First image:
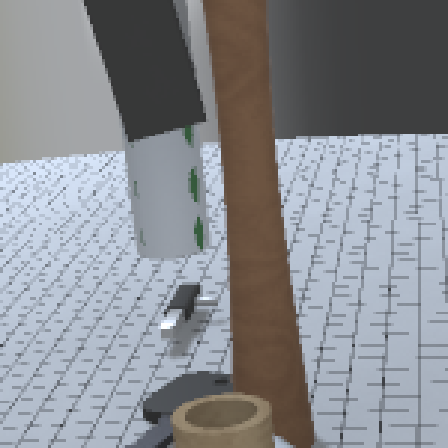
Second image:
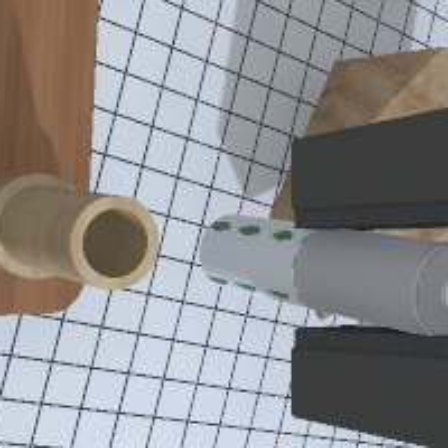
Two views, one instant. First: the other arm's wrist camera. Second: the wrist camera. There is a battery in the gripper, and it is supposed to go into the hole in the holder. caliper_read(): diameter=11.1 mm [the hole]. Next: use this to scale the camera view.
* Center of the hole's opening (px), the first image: (221, 413)
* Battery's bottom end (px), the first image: (174, 249)
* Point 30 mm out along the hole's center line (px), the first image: (200, 224)
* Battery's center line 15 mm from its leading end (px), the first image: (162, 148)
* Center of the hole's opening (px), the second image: (116, 243)
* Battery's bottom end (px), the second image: (230, 251)
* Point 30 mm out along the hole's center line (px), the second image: (215, 264)
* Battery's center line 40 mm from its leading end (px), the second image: (425, 287)
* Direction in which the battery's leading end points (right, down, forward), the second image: [-0.65, -0.11, 0.75]
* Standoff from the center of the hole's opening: 27 mm
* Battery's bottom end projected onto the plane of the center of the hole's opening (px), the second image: (139, 233)
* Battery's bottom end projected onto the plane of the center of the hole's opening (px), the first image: (195, 420)
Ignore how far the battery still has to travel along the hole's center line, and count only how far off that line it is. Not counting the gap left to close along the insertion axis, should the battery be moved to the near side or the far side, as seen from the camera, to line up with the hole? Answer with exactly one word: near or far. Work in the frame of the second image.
near
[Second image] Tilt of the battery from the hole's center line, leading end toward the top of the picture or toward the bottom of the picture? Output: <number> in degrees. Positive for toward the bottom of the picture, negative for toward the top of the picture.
0
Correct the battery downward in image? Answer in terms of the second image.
Yes
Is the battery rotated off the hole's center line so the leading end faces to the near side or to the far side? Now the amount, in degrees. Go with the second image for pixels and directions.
0°
